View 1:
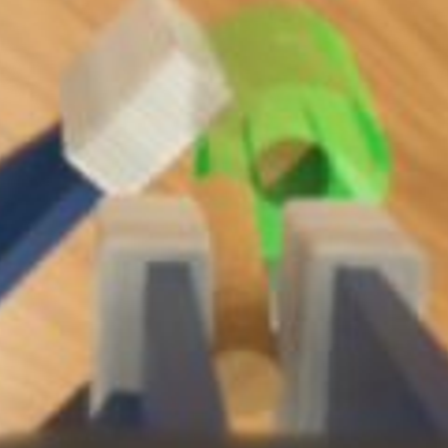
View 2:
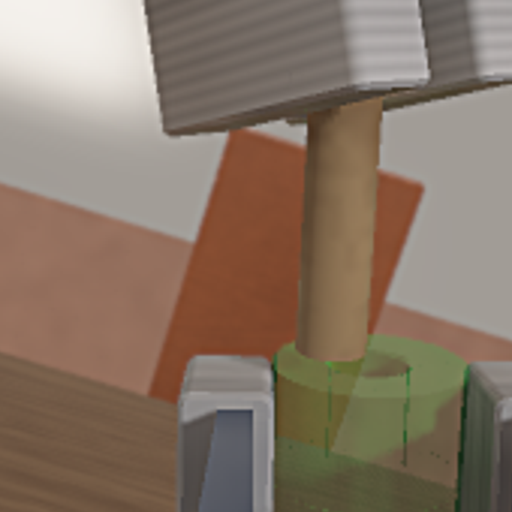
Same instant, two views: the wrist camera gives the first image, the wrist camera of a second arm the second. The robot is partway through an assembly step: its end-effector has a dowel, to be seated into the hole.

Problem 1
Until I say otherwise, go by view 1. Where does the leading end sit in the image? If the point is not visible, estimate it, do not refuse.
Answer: (217, 202)
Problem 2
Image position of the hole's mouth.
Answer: (291, 174)
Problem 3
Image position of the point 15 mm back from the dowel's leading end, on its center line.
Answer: (228, 285)
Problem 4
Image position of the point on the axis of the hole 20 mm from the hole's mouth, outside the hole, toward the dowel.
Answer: (317, 276)
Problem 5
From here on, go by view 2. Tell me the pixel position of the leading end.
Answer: (330, 349)
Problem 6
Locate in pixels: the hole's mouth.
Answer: (369, 363)
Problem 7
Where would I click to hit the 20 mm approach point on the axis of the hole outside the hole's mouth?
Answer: (378, 168)
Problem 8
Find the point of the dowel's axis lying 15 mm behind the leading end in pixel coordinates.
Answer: (339, 196)
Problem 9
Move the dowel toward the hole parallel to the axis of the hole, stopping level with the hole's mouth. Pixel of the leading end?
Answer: (329, 383)
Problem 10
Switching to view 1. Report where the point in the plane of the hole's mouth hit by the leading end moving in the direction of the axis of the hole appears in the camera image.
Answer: (215, 187)
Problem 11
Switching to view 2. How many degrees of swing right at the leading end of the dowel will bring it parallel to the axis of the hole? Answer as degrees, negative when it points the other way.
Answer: 1
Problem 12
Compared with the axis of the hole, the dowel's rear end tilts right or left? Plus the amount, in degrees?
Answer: 1° right
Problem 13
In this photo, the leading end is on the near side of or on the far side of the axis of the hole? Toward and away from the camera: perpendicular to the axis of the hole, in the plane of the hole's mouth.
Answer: near side
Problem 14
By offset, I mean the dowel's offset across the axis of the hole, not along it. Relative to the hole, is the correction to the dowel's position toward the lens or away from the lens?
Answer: Away from the lens
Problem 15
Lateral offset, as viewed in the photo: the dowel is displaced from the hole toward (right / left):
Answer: Left
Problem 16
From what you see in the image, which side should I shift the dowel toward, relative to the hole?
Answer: The right
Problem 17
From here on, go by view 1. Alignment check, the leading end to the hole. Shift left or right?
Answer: right
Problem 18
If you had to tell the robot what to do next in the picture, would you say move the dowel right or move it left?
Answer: I'd say move it right.
